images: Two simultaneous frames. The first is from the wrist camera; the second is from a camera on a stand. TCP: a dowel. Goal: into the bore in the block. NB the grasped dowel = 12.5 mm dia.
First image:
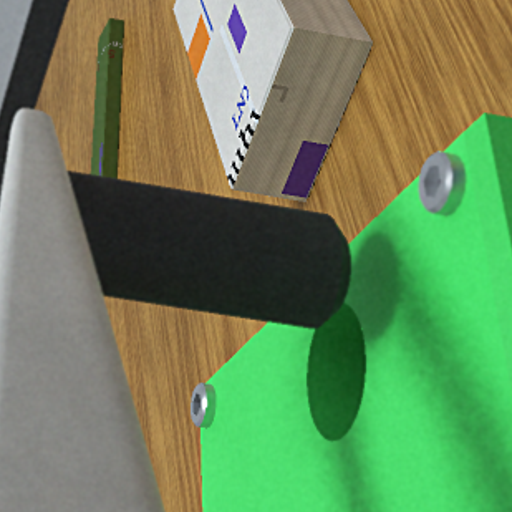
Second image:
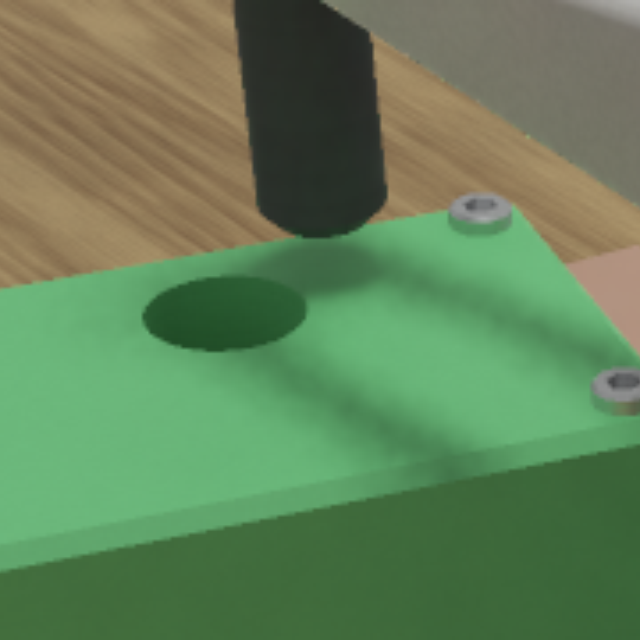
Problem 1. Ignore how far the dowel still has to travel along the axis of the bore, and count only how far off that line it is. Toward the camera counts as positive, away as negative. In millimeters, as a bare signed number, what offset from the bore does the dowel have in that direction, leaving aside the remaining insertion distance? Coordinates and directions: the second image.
-8.9
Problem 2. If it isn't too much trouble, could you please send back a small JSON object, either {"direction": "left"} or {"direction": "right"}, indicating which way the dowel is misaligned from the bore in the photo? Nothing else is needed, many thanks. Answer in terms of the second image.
{"direction": "right"}
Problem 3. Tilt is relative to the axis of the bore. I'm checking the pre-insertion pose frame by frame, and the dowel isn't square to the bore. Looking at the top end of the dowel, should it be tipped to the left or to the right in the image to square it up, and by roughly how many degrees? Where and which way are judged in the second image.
To the right, about 2°
